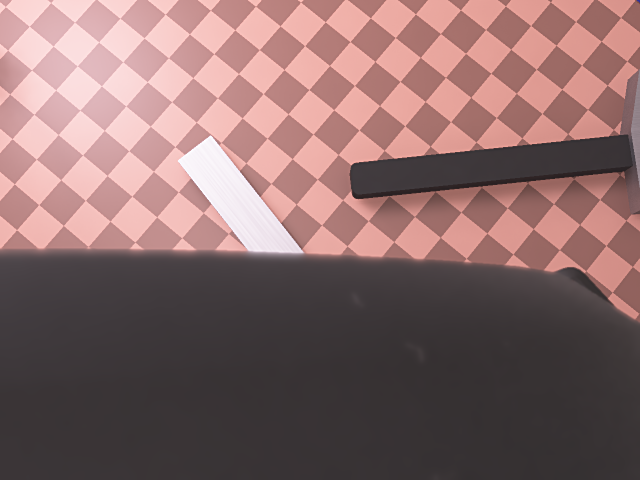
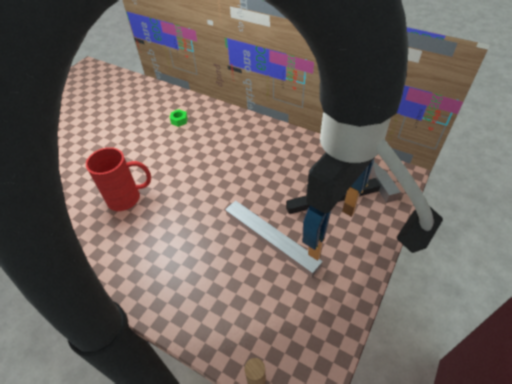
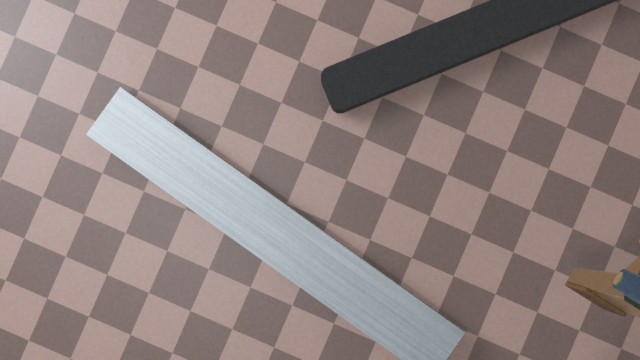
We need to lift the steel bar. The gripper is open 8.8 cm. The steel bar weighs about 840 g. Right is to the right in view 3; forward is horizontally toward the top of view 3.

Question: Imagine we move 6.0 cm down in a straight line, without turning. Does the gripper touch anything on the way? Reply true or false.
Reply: false
